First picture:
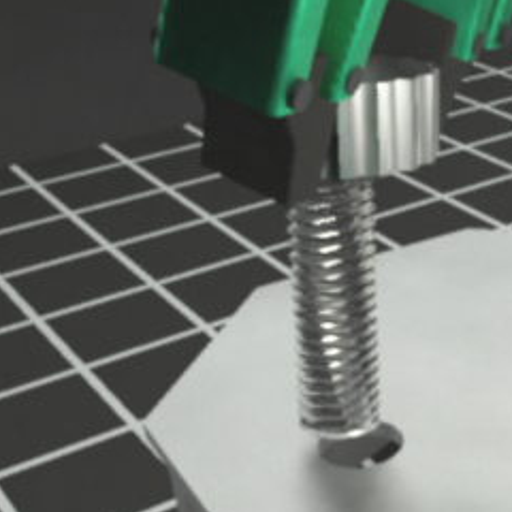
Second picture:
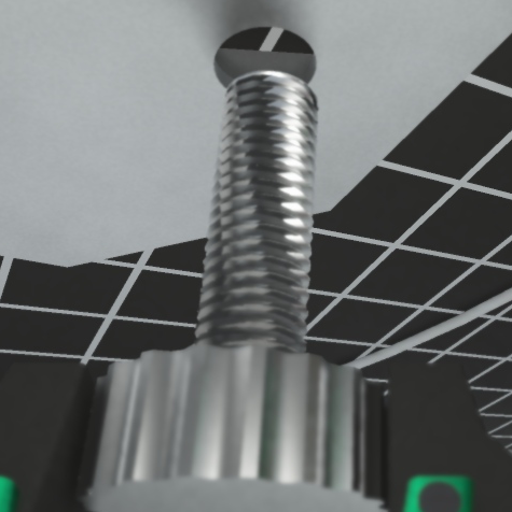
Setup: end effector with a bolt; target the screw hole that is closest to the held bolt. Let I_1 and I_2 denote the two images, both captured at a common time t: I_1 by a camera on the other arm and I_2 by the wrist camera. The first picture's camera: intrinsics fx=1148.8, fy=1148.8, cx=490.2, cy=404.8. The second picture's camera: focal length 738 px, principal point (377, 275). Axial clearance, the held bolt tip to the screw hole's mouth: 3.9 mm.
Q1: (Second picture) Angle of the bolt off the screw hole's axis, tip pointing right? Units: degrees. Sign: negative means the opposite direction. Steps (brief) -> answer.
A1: Tip at (271, 100)
50 mm back along its center line: (247, 382)
If it were straight, that would be at (299, 377)
The difference has a component of 51.9 px left
At about 7.4 px/mm, that's 51.9 / 7.4 = 7.0 mm
Its rear end leans asin(7.0 / 50) = 8° that way, so its tip points right
So: 8
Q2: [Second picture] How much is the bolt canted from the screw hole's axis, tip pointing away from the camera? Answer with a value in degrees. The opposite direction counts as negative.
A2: -1
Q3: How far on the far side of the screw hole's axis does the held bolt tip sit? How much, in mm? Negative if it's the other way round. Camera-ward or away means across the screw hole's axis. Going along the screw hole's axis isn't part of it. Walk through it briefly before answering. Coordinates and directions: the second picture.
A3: The second picture: tip at (271, 100), screw hole at (265, 66)
The first picture: tip at (339, 422), screw hole at (360, 443)
Let g be the gap along the axis, d the offset away from the second picture's camera, and s the offset to the right in the second picture
s ≈ 0.5 mm
In the second picture it looks 5.6 mm out along the axis: 0.71 g + 0.7 d = 5.6
In the first picture it looks -3.6 mm across the axis (right is positive): -0.83 d - 0.56 s = -3.6
Solving: g = 3.9 mm, d = 4.0 mm
So: 4.0
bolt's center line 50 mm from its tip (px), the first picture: (329, 166)
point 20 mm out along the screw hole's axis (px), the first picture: (351, 353)
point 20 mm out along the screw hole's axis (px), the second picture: (274, 162)
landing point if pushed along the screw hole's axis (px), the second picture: (270, 83)
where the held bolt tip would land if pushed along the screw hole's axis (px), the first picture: (341, 439)
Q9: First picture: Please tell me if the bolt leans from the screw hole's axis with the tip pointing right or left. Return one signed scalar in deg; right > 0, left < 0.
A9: -4
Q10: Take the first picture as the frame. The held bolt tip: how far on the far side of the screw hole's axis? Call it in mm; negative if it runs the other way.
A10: 1.9
